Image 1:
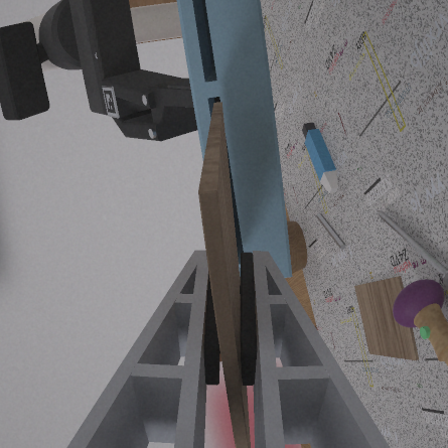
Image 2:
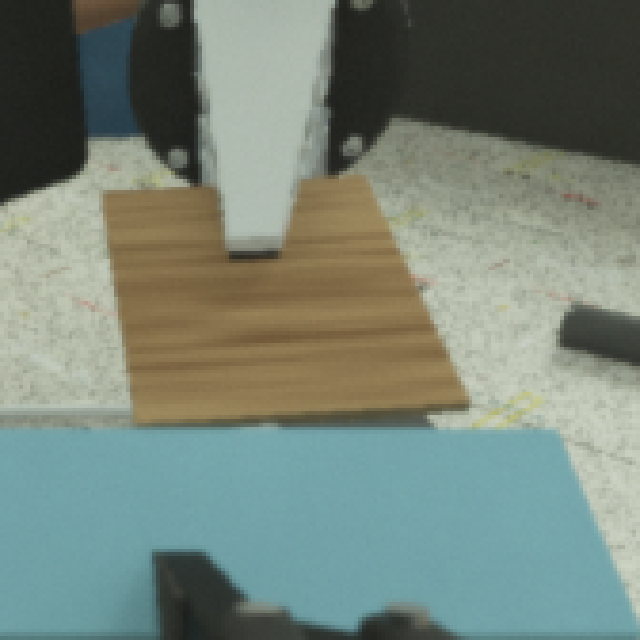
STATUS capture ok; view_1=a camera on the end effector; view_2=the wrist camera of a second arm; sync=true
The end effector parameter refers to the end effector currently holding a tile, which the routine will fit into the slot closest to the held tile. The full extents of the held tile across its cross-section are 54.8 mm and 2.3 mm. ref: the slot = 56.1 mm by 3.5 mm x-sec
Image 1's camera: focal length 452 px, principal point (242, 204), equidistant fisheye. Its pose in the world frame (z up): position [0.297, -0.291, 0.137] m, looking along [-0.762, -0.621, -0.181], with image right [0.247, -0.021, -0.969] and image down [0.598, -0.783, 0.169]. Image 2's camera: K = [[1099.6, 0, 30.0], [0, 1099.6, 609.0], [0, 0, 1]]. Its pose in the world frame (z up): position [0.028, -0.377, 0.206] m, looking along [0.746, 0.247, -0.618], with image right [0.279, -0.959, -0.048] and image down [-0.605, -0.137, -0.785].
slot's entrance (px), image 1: (227, 186)
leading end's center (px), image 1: (227, 195)
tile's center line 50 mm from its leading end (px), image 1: (229, 285)
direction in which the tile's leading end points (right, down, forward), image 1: [-0.04, -0.36, 0.93]
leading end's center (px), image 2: (302, 418)
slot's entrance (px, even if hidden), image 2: (313, 452)
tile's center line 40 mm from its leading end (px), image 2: (260, 281)
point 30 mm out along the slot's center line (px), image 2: (286, 332)
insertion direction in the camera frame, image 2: [0.00, 0.79, -0.61]
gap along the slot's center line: 8.4 mm
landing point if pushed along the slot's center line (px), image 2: (310, 454)
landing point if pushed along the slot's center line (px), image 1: (228, 185)

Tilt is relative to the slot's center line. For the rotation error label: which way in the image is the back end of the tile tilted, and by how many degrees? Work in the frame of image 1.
Right, 2°

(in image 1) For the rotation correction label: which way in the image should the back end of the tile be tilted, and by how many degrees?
Left, 2°

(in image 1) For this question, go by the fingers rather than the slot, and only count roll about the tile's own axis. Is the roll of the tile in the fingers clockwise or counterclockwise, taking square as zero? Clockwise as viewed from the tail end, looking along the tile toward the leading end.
counterclockwise

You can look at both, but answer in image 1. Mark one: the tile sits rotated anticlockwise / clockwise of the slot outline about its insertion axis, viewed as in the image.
clockwise

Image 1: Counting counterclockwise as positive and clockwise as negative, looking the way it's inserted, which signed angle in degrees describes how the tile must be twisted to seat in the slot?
3°

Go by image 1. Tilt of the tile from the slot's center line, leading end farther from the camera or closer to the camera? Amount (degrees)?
farther, 3°

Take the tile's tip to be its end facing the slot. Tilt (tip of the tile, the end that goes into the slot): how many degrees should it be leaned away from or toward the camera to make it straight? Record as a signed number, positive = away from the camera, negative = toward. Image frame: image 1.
-3°

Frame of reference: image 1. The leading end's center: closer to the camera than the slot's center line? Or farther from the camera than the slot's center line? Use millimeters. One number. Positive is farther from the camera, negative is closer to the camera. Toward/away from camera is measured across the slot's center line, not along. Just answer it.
-0.4

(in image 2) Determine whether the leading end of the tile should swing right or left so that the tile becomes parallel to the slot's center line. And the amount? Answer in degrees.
left, 3°

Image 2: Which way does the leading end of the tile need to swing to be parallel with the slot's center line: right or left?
left
